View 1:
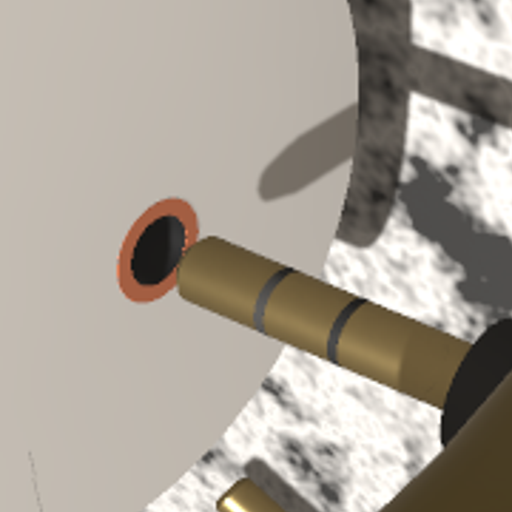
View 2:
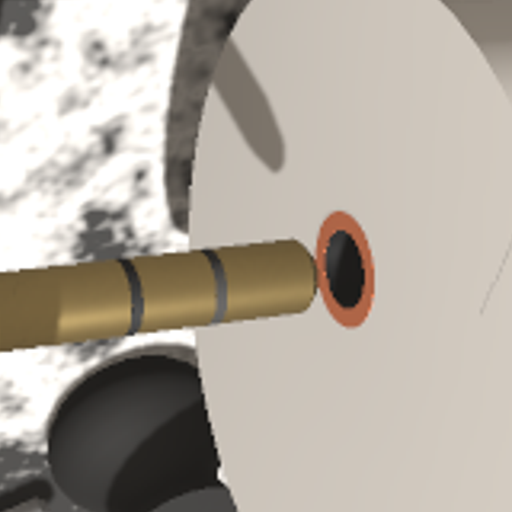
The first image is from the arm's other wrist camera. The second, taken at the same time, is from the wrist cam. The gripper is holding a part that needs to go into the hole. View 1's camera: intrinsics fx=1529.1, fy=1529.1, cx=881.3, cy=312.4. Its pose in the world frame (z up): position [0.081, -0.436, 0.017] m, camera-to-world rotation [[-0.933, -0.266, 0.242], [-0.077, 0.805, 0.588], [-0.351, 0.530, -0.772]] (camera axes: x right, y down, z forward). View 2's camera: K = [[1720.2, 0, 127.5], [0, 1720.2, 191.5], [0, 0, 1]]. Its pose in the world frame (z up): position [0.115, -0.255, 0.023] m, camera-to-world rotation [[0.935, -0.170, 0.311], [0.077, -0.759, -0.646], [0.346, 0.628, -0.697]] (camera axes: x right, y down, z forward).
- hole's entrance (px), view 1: (158, 250)
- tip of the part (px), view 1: (193, 265)
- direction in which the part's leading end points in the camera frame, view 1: [-0.92, -0.36, 0.18]
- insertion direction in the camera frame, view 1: [-0.92, -0.35, 0.18]
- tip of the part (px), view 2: (305, 274)
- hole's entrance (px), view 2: (344, 269)
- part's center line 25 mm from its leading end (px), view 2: (29, 308)
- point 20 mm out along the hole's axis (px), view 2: (130, 295)
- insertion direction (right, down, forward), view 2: [0.92, -0.09, 0.38]
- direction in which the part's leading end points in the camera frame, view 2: [0.92, -0.09, 0.39]
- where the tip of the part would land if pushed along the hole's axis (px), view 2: (344, 270)
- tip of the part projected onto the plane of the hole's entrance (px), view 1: (158, 250)
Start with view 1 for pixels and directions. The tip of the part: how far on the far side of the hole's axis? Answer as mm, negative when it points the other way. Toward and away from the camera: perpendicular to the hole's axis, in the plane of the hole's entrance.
0
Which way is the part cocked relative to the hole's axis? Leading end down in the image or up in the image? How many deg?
up, 1 degree
